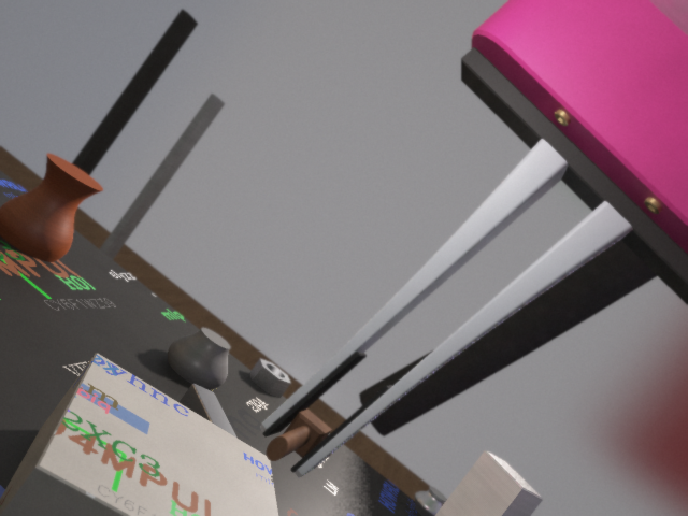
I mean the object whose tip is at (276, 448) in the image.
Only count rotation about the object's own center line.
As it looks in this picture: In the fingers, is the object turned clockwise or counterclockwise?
counterclockwise

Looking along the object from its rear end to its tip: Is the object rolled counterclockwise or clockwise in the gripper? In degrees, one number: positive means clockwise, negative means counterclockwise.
11

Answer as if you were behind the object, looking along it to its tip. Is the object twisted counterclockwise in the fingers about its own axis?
no

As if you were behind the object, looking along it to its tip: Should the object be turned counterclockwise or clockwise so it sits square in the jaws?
counterclockwise
